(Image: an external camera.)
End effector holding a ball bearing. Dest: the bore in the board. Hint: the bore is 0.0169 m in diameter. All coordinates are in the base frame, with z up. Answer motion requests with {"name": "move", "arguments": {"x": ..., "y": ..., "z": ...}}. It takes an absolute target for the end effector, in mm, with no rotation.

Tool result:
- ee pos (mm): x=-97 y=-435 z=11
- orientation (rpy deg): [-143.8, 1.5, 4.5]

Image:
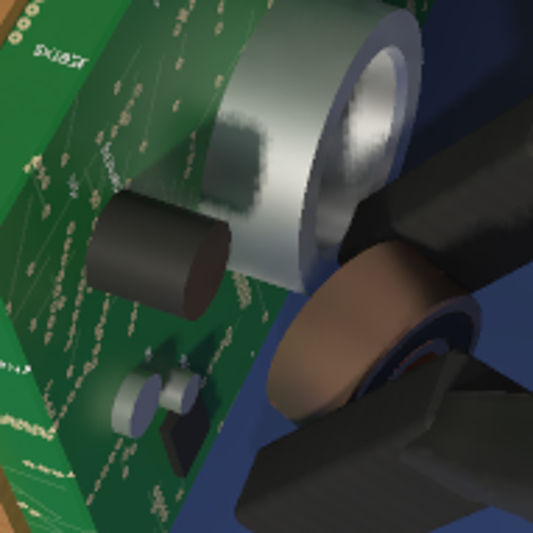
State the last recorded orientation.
[-143.8, 1.5, 4.5]
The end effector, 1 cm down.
{"name": "move", "arguments": {"x": -97, "y": -435, "z": 1}}
